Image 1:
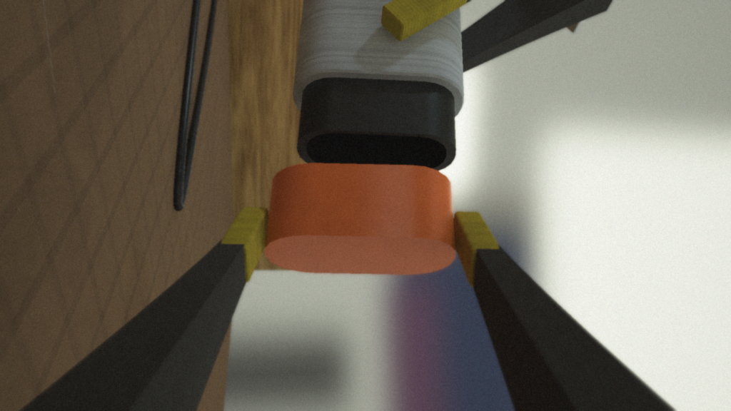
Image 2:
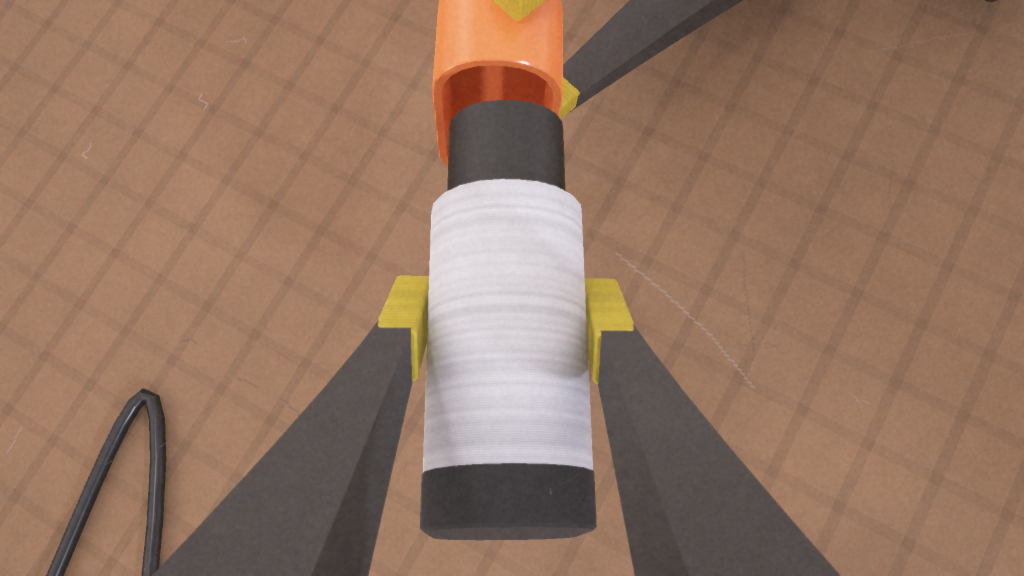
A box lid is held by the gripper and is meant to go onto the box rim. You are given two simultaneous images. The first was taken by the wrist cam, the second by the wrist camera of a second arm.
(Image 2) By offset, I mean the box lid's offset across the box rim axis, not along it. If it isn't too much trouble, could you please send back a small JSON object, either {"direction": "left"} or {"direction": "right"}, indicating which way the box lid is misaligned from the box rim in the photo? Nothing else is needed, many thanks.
{"direction": "left"}
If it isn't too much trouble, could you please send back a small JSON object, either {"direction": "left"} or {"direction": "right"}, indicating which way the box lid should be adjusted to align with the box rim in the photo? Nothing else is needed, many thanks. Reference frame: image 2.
{"direction": "right"}
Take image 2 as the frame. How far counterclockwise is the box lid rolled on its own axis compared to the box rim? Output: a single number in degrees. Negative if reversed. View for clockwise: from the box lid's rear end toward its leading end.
0
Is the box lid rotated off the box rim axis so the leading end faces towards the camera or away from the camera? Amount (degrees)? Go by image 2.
Away, 1°
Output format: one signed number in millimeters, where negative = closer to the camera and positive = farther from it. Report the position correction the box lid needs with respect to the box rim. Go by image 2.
-3.9
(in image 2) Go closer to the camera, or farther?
Closer.
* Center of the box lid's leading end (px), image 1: (361, 188)
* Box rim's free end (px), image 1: (376, 153)
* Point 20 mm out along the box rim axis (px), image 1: (374, 212)
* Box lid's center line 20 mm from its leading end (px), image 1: (360, 250)
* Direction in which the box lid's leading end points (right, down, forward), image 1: [0.01, -0.89, 0.46]
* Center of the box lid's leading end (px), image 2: (496, 128)
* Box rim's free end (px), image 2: (504, 162)
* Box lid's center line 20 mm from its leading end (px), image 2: (499, 56)
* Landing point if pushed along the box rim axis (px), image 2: (496, 171)
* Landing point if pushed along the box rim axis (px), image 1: (363, 155)
